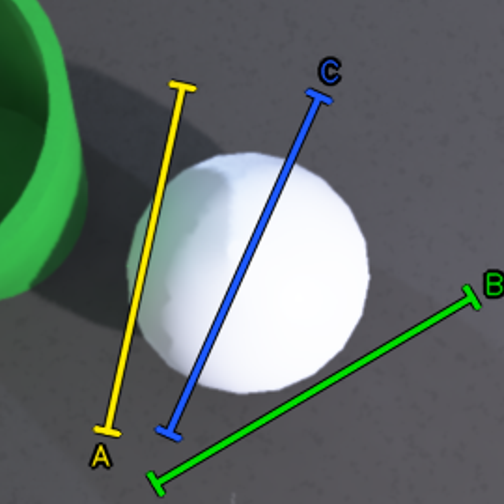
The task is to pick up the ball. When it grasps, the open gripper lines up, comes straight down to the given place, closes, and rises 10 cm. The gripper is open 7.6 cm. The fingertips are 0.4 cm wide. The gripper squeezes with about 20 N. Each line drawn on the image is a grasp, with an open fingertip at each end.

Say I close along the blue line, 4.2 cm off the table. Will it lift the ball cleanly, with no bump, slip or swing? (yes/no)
no
